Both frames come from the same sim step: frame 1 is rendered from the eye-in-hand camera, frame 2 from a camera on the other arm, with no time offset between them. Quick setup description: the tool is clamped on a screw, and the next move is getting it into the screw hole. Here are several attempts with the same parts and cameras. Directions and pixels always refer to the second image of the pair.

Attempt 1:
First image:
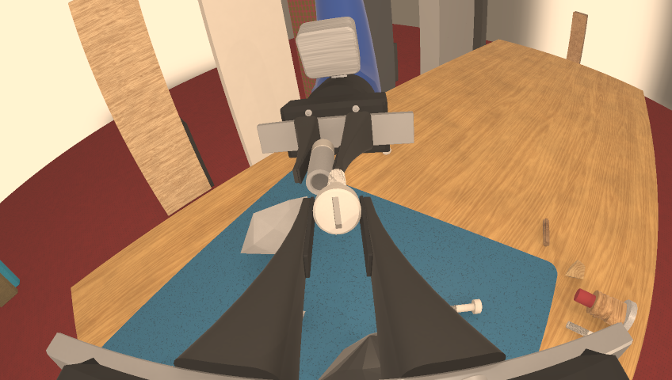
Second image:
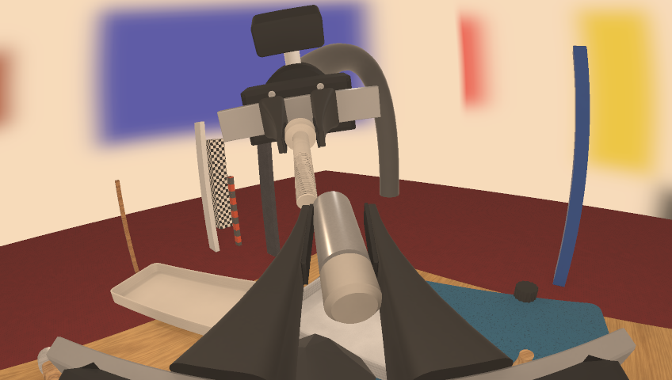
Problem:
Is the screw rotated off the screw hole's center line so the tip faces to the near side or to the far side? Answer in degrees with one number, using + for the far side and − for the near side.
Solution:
14
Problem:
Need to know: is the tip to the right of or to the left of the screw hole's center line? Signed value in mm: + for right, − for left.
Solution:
-8.2
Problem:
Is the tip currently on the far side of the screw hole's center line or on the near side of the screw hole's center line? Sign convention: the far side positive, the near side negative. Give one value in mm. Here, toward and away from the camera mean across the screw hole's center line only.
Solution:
-3.6
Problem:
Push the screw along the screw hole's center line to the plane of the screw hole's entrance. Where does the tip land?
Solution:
(307, 203)
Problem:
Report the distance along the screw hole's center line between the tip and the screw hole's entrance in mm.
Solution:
1.0 mm

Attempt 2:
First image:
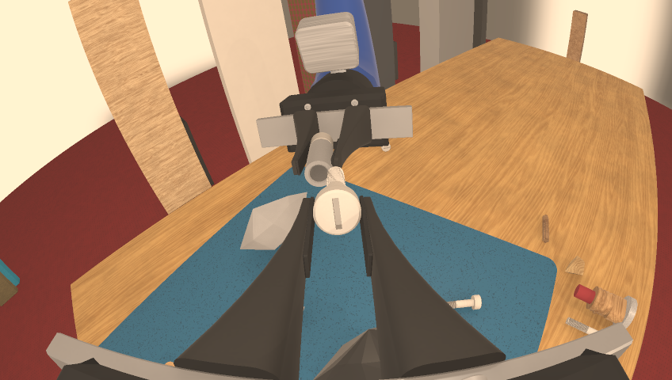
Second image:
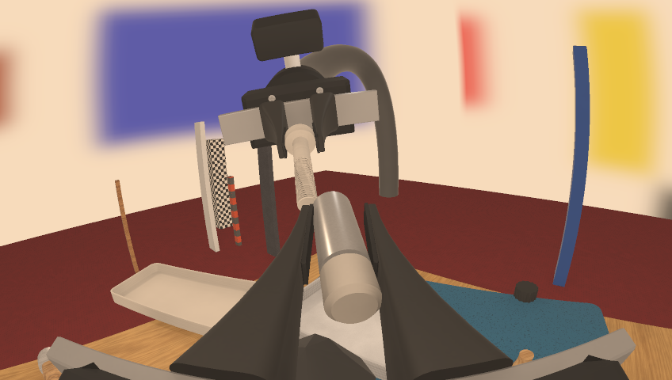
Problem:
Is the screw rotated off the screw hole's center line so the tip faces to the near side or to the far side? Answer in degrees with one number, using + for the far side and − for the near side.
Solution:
12
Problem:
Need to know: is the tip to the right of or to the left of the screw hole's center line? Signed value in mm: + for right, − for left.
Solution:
-8.3
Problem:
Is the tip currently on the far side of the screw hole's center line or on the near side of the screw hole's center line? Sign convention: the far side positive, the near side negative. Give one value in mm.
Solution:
-1.2
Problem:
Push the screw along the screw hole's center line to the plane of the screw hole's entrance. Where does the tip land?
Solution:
(308, 209)
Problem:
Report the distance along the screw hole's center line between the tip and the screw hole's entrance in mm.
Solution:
3.1 mm
